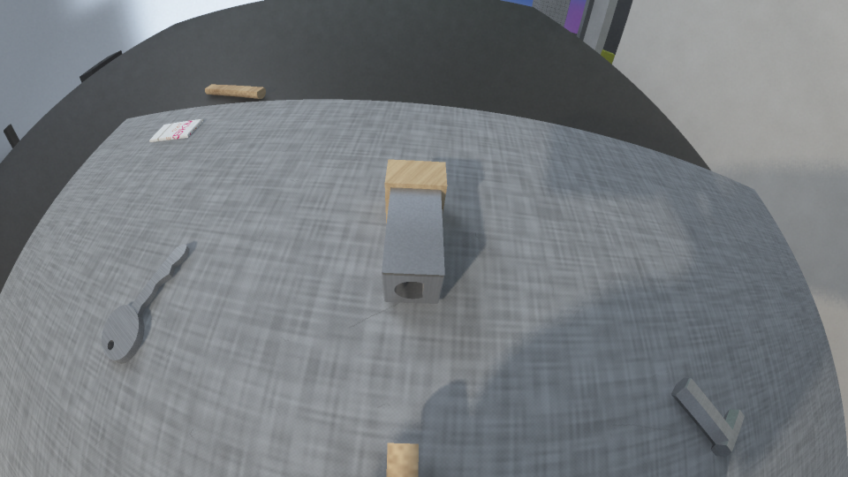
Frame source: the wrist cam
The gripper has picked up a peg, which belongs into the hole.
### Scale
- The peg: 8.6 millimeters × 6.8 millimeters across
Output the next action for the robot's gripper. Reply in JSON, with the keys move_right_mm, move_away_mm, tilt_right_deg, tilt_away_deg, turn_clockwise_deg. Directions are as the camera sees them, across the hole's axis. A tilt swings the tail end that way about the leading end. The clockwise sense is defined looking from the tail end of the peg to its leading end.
{"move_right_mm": 0.5, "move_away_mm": 0.5, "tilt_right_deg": 0, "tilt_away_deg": 1, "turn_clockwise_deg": 0}
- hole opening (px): (412, 290)
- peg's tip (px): (406, 444)
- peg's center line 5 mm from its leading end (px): (406, 464)
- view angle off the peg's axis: 89°
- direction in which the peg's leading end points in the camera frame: [0.00, -0.77, 0.63]
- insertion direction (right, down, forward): [0.00, -0.78, 0.62]
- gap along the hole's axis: 41 mm
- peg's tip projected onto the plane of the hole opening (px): (410, 289)
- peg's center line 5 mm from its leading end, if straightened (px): (406, 464)
